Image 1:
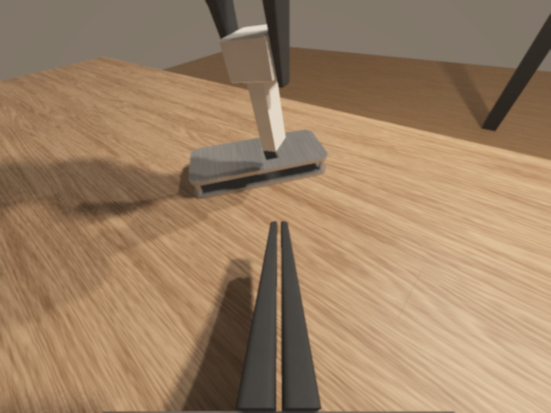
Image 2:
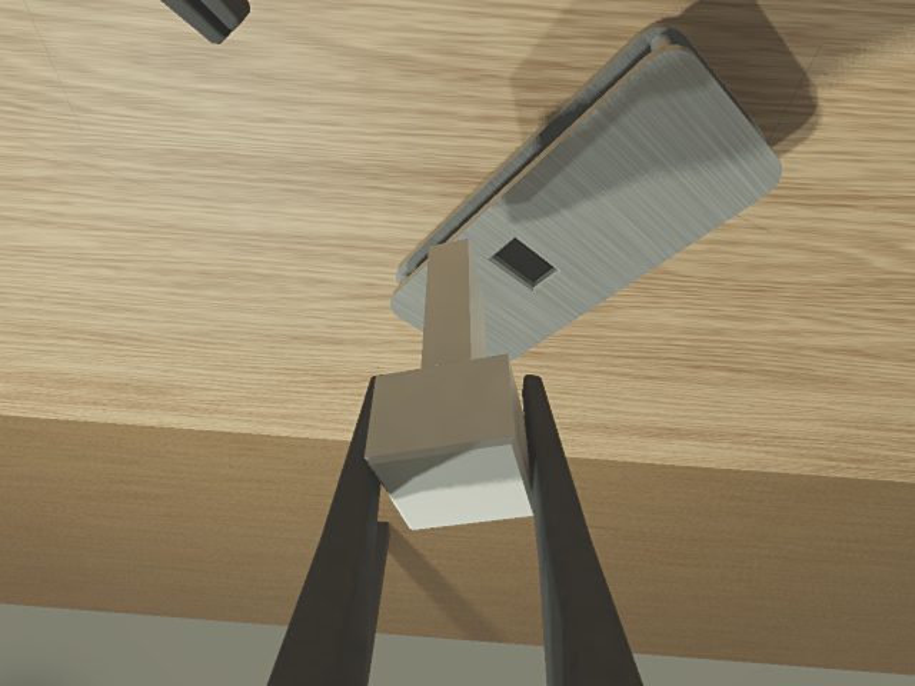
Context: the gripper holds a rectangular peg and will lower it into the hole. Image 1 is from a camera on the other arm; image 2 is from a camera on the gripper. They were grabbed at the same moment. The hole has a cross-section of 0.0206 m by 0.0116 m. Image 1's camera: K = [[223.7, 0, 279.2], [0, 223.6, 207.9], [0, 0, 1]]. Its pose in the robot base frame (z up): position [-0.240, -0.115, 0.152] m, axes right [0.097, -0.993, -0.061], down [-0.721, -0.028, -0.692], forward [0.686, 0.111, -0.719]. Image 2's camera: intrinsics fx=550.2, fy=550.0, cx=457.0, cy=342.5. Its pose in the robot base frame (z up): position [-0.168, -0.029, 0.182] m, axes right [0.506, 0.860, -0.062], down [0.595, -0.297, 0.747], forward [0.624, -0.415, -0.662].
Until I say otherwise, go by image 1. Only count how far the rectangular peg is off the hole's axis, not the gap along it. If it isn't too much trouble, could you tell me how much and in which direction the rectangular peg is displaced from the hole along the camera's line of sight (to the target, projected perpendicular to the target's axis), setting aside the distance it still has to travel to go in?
28.2 mm toward the camera
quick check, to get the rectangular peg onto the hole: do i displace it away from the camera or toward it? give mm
away from the camera, 28.2 mm
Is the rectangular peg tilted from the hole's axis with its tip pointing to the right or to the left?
Right
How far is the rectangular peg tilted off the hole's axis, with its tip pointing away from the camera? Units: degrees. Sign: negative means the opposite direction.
1
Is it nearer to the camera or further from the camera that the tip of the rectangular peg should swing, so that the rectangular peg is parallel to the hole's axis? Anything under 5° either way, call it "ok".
ok
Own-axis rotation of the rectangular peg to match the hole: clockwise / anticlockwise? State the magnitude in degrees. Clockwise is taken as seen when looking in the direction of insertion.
Anticlockwise, 36°
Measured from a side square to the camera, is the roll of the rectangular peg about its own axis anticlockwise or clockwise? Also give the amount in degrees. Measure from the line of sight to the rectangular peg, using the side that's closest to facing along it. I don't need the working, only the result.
Clockwise, 29°
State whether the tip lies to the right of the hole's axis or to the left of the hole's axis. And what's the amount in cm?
Right, 0.48 cm
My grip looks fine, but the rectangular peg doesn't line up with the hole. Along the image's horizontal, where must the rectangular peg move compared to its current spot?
To the left of it.
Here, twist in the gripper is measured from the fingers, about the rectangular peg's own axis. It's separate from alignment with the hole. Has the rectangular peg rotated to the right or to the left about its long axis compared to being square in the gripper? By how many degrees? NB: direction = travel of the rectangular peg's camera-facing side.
Right, 14°
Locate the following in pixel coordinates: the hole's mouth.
(269, 152)
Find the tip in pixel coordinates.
(274, 144)
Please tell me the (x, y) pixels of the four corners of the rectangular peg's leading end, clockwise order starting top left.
(273, 137), (284, 137), (275, 151), (263, 150)
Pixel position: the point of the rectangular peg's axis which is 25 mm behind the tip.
(268, 113)
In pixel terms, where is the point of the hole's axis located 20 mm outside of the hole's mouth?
(267, 133)
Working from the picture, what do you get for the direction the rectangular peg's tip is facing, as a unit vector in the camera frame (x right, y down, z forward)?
[0.15, 0.67, 0.73]
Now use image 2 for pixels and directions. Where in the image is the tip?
(457, 270)
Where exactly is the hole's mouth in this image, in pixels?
(524, 265)
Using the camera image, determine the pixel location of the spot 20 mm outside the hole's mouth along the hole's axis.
(526, 305)
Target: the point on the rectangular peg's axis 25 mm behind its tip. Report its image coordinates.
(457, 328)
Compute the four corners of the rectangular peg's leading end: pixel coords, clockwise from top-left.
(430, 246), (466, 239), (481, 291), (448, 298)
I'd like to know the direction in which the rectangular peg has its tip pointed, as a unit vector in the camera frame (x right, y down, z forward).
[0.00, -0.70, 0.71]
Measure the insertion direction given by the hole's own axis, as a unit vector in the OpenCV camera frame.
[0.06, -0.75, 0.66]
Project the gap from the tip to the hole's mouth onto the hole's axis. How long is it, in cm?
2.50 cm
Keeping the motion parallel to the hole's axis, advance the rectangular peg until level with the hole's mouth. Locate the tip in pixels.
(461, 218)
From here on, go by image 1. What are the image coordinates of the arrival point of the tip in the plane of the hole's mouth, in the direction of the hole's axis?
(276, 169)
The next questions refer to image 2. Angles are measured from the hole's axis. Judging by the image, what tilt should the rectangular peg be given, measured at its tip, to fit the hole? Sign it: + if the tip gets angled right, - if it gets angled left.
4°
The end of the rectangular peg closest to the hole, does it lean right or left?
It leans left.
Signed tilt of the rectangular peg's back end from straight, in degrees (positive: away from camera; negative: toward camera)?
-4°
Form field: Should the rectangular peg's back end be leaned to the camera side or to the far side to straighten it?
The back end should be leaned 4° to the far side.
